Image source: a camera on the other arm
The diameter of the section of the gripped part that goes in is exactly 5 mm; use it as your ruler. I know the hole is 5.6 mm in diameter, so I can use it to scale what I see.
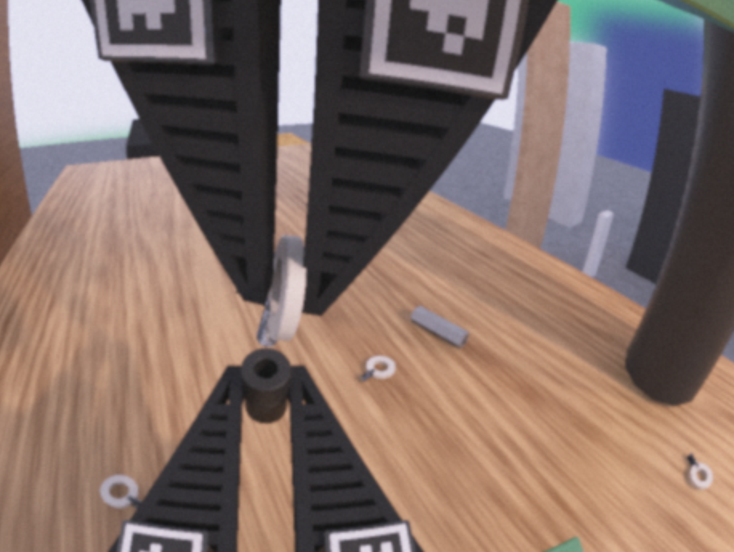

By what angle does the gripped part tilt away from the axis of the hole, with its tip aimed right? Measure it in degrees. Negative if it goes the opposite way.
-10
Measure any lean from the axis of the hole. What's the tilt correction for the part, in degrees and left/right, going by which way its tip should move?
10° right
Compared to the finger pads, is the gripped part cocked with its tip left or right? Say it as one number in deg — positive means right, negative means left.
-10
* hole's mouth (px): [266, 367]
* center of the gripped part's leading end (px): [267, 337]
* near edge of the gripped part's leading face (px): [266, 347]
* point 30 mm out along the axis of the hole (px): [266, 289]
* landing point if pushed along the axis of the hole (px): [266, 363]
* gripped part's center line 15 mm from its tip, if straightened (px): [267, 294]
